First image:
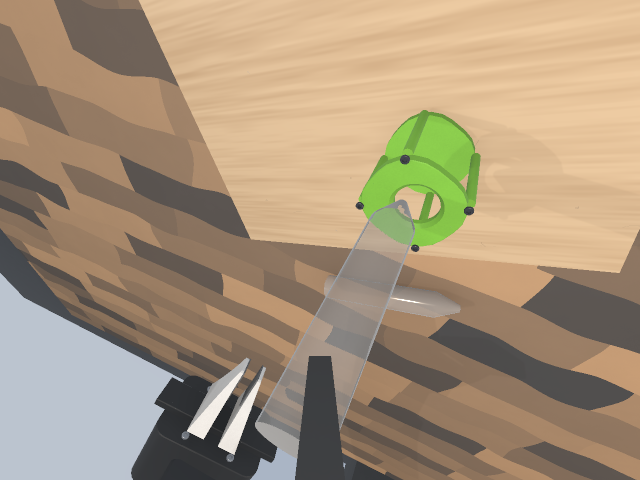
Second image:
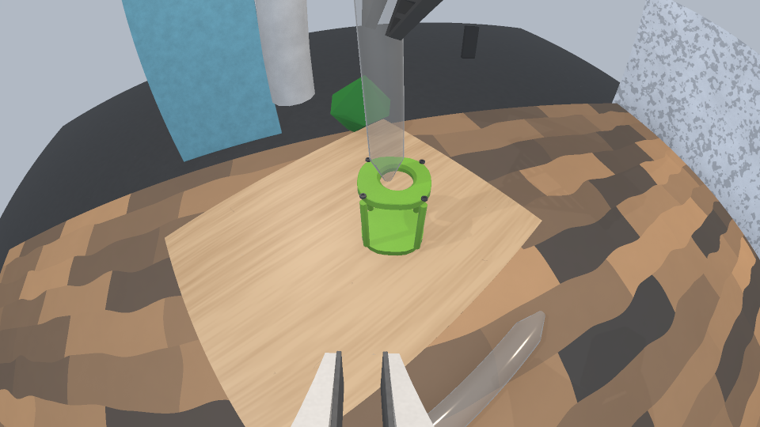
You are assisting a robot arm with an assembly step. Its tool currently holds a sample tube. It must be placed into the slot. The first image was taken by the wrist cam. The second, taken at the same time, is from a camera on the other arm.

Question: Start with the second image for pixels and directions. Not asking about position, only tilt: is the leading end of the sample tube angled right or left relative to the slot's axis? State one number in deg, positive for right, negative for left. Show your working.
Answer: Leading end at [387, 178]
50 mm back along its center line: [384, 113]
If it were straight, that would be at [388, 112]
The difference has a component of 4.0 px left
At about 1.82 px/mm, that's 4.0 / 1.82 = 2.2 mm
Its tail end leans asin(2.2 / 50) = 3° that way, so its leading end points right
Answer: 3
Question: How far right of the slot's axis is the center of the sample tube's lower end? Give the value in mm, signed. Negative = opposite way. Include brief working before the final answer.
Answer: Leading end at [387, 178], slot at [396, 176]
Gap along the axis ≈ 0.3 mm
Pushed straight in, it lands at [387, 179]
Its miss has a component of 9.0 px left
Scale that way ≈ 1.5 px/mm
Offset = 9.0 / 1.5 = 6.0 mm
Answer: -6.0
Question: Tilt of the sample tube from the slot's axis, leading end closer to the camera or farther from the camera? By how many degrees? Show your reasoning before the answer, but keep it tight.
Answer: If it were straight, the sample tube would be seen about 48° from end-on
It's seen about 47° from end-on
Its tail end leans 48 - 47 = 1° closer to the camera, so its leading end points farther from the camera
Answer: farther, 1°
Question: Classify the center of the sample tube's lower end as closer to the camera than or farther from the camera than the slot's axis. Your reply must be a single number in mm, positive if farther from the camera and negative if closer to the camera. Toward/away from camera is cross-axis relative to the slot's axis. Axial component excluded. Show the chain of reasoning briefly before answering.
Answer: The second image: leading end at [387, 178], slot at [396, 176]
The first image: leading end at [402, 204], slot at [415, 207]
Let g be the gap along the axis, d the offset away from the second image's camera, and s the offset to the right in the second image
s ≈ -6.0 mm
In the second image it looks -1.9 mm out along the axis: 0.75 g + 0.66 d + 0.01 s = -1.9
In the first image it looks 0.1 mm out along the axis: 0.59 g - 0.72 d + 0.36 s = 0.1
Solving: g = 0.2 mm, d = -3.0 mm
Answer: -3.0
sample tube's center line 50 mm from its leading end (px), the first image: [369, 273]
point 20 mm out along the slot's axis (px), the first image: [407, 232]
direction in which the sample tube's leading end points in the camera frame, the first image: [0.42, -0.63, 0.65]
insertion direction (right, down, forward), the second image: [0.01, 0.66, 0.75]
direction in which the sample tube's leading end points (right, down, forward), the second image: [0.05, 0.64, 0.77]
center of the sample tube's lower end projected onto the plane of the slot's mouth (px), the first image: [402, 203]
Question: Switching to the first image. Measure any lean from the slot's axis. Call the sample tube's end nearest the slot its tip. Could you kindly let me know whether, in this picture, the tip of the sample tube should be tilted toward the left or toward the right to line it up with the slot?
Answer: The tip should be tilted toward the left.
